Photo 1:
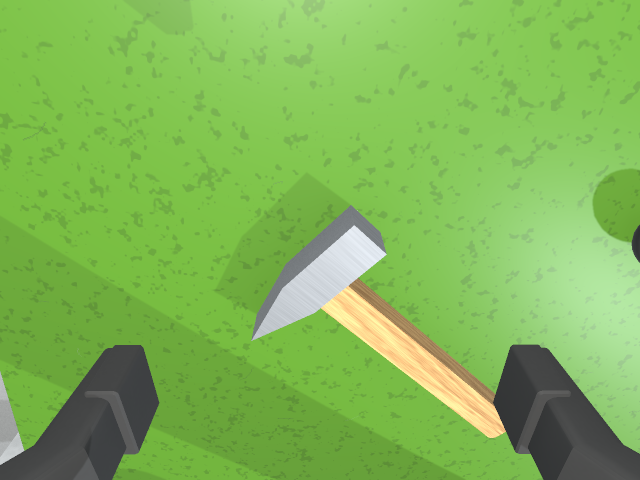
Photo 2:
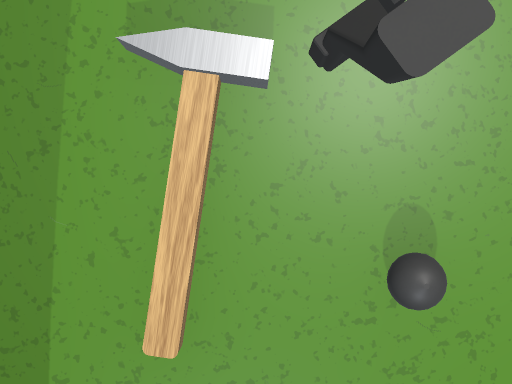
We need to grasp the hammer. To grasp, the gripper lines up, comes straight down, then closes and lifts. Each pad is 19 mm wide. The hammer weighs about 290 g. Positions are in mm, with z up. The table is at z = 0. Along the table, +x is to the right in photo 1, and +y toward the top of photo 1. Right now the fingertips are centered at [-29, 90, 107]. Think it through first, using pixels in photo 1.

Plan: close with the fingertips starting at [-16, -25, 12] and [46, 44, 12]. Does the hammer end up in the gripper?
Open fingertips: [344, 387] and [463, 296]
Their height above the table: 12 mm
Way in: clear.
The fingers overlap it by 4 mm from their tips.
Width at the pads: 20 mm
Once gripped, the pads press on it head-on.
Weight: about 290 g
Center of mass: [331, 282], 58 mm horizontally from the middle of where it's gripped
The pads can hold that.
Answer: Yes.
